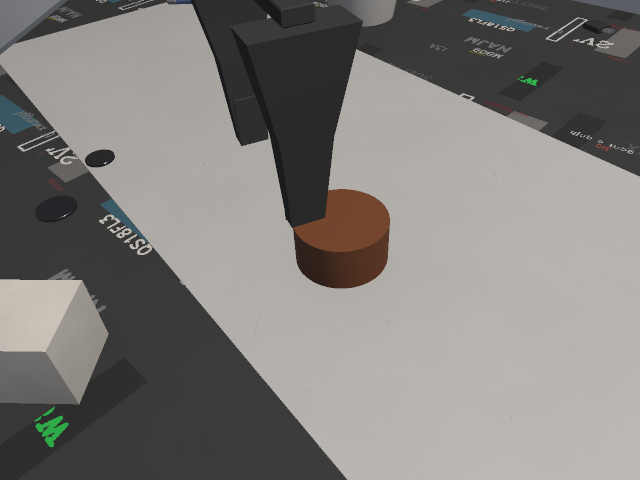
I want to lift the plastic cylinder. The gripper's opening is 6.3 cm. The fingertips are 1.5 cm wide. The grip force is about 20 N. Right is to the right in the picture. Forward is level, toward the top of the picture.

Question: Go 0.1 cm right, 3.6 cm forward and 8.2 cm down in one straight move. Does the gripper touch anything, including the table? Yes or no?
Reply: Yes
